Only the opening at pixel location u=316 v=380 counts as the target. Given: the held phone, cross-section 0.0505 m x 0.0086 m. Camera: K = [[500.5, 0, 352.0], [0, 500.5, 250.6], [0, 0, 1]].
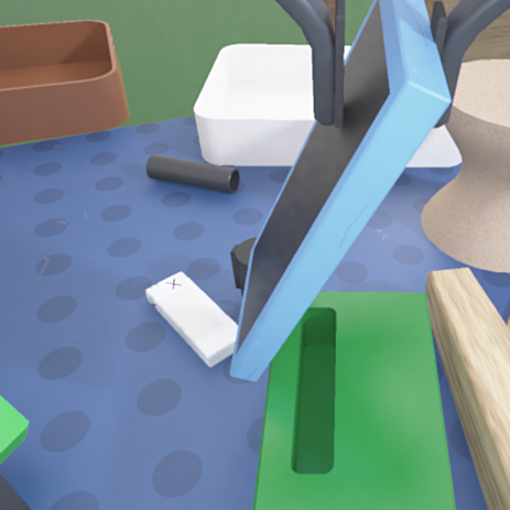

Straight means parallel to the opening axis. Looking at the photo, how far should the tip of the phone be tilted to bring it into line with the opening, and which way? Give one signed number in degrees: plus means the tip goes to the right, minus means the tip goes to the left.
23.6°

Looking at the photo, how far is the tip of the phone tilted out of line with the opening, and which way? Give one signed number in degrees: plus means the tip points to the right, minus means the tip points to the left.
-23.6°

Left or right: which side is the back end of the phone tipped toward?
Right

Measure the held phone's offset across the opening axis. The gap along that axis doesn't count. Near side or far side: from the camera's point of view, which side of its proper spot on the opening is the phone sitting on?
Far side

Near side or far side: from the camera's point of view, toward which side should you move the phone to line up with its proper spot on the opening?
Near side

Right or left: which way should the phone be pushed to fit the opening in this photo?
It should be pushed to the right.

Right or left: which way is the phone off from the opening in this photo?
It's off to the left.
